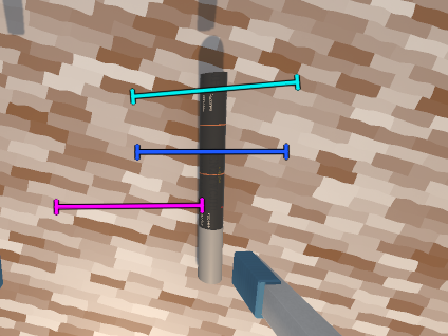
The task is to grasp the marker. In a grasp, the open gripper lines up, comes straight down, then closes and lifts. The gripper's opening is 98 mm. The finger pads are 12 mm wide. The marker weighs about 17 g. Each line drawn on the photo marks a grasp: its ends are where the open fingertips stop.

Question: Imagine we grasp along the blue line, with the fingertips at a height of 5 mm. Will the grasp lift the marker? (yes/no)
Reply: yes
